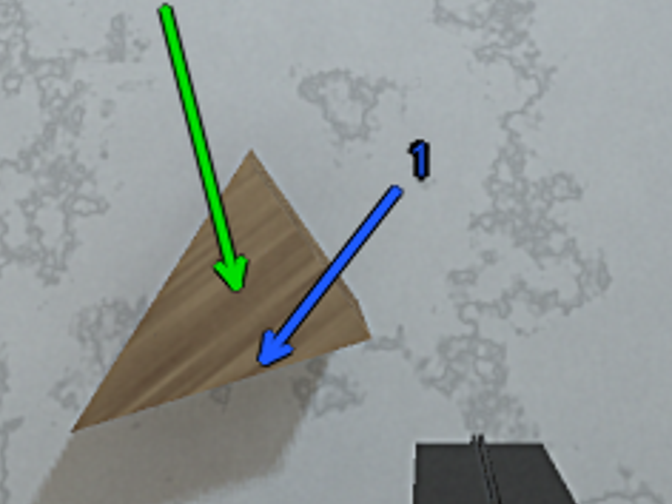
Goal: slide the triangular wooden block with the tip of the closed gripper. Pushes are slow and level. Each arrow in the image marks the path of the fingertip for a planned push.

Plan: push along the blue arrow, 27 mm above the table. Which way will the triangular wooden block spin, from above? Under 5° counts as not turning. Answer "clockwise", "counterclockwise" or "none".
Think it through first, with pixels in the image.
The push goes from (396, 191) to (264, 359).
In the image, it goes mostly down.
The center of mass is at (234, 289). Projected to the push's height, it's at (232, 296).
The push's line passes right of the center of mass.
Pushing down, right of the center of mass, turns it clockwise.
Answer: clockwise
